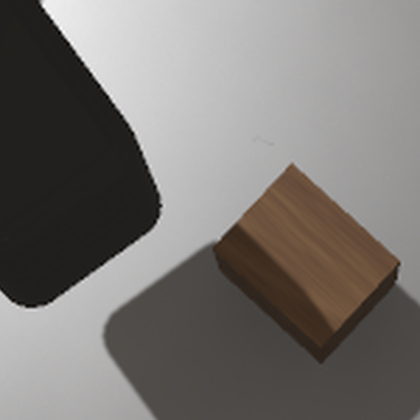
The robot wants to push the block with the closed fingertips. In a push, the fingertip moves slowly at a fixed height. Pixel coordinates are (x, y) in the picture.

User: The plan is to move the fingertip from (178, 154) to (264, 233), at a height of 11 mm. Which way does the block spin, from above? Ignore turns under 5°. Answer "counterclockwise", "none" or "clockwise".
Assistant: none
